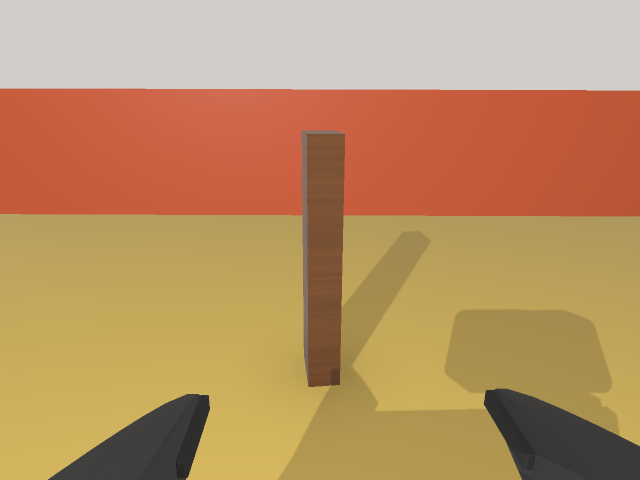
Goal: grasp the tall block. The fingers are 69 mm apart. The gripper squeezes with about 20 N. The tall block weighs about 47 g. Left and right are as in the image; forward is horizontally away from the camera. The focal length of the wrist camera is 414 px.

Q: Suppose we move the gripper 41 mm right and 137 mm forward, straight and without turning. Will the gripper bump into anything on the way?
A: Yes.

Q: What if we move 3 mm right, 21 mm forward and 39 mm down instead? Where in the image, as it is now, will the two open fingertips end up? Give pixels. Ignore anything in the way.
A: (245, 458) and (454, 453)

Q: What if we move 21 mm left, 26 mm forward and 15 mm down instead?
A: (167, 385) and (381, 382)

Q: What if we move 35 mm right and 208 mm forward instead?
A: (330, 208) and (423, 208)

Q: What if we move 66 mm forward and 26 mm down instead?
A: (254, 346) and (417, 344)
